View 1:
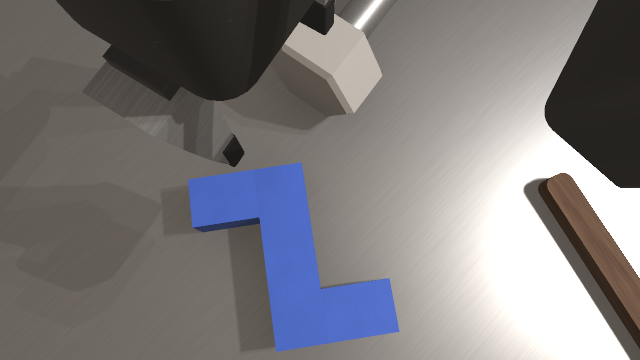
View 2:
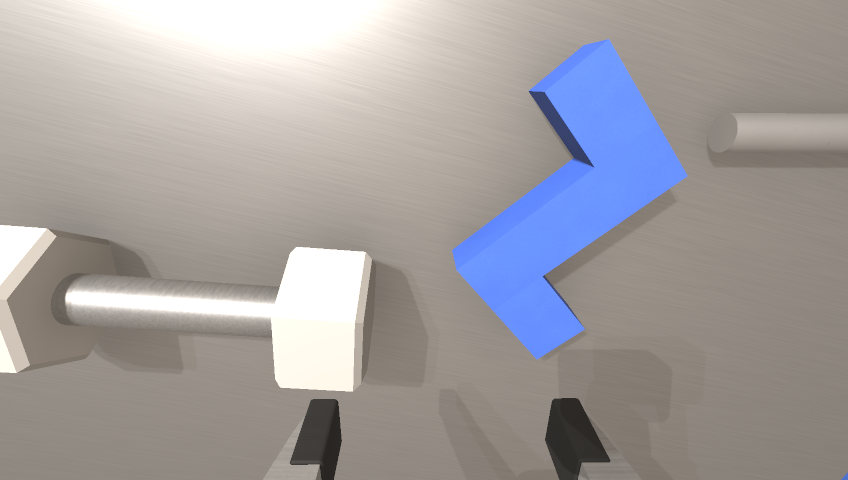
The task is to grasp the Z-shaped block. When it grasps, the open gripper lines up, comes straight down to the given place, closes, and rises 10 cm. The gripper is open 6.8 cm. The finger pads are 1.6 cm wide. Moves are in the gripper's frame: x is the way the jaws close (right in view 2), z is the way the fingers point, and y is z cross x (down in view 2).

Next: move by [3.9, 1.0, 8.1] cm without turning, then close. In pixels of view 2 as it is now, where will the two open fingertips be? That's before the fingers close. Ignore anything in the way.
[442, 310] and [568, 311]

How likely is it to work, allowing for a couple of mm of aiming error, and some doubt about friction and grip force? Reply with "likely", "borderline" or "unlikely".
unlikely

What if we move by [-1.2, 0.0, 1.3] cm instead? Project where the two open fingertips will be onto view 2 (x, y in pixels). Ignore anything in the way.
[313, 390] and [503, 390]

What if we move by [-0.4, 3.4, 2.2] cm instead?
[345, 439] and [509, 438]

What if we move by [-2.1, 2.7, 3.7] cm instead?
[312, 399] and [467, 398]
